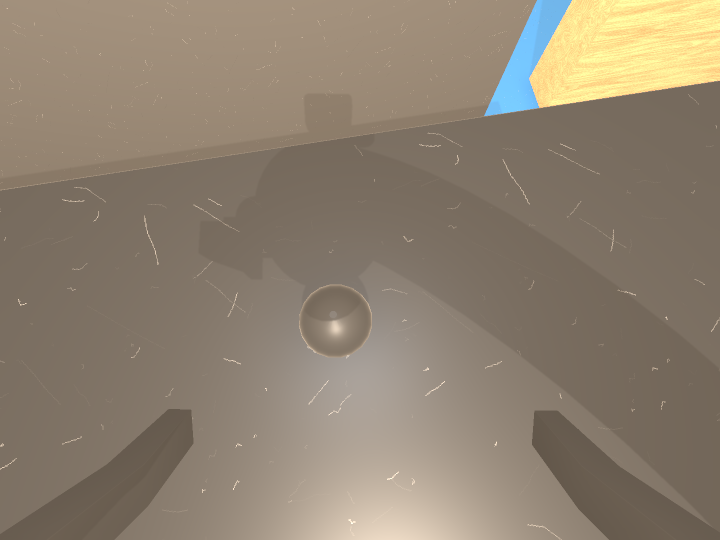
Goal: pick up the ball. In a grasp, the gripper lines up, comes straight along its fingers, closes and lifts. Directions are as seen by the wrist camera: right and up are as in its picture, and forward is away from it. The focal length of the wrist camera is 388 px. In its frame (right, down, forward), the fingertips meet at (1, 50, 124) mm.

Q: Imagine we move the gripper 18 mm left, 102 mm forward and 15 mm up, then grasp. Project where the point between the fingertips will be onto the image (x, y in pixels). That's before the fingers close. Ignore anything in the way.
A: (330, 329)

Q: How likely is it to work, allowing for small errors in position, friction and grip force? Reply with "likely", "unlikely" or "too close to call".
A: unlikely

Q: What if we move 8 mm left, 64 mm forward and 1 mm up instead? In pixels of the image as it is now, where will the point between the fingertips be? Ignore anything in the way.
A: (344, 372)

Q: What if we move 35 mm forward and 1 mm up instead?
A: (361, 390)

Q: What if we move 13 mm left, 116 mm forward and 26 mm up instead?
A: (339, 309)

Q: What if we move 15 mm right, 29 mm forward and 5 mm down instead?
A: (399, 408)
